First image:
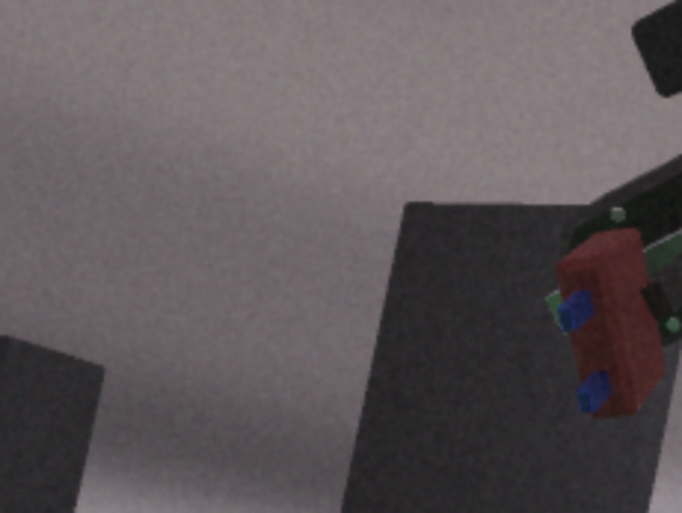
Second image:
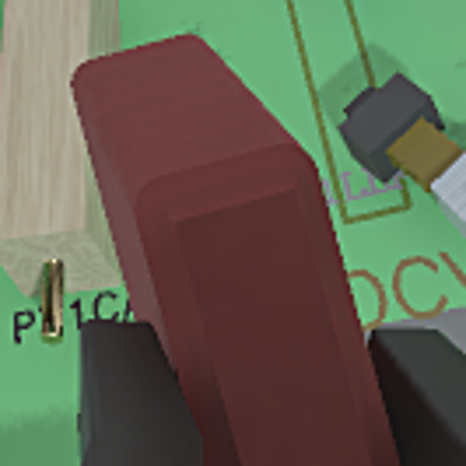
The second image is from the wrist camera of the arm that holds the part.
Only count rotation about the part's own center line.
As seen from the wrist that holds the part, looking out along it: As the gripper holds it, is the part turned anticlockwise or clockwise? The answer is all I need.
anticlockwise
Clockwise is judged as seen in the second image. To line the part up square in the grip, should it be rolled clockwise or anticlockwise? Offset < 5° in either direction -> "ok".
clockwise
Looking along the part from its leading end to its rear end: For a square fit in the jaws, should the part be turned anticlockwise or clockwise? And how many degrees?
anticlockwise, 17°
